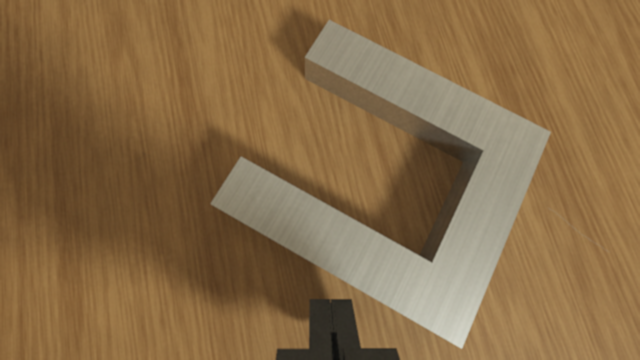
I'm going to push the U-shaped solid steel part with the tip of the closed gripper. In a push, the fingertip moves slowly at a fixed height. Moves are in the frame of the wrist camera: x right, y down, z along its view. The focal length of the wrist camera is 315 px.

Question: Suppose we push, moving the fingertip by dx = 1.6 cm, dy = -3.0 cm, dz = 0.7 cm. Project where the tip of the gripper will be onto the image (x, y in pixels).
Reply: (362, 249)

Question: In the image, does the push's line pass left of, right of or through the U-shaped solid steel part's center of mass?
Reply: Through it

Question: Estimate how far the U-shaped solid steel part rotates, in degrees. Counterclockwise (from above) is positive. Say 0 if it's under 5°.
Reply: 0
